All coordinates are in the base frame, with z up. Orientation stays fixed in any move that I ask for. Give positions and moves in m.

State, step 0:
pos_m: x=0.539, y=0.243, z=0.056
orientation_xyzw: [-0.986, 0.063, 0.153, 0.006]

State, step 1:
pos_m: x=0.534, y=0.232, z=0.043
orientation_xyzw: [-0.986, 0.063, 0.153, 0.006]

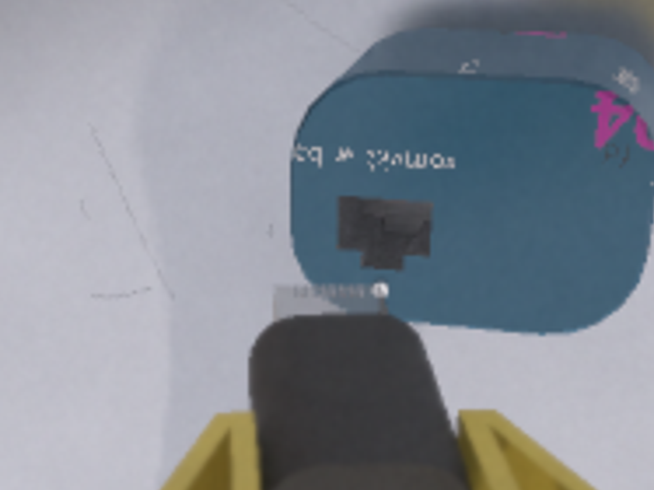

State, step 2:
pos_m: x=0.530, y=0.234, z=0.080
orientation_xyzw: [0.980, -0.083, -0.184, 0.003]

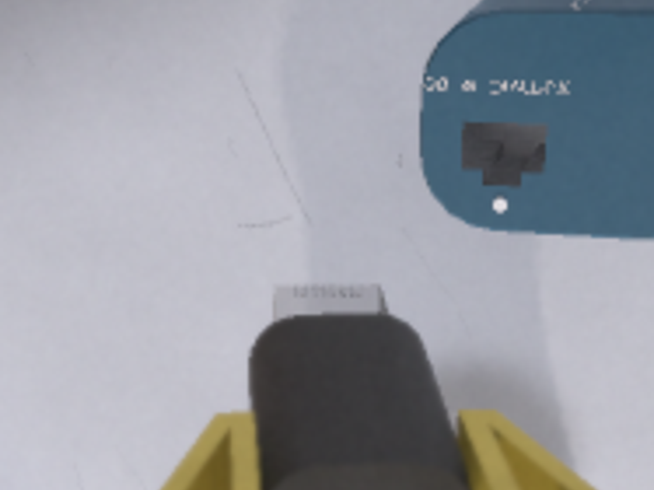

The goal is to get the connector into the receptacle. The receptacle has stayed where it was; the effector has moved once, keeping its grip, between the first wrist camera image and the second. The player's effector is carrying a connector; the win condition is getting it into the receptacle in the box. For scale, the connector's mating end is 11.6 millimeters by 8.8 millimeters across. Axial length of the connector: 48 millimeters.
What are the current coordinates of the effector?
x=0.530, y=0.234, z=0.080
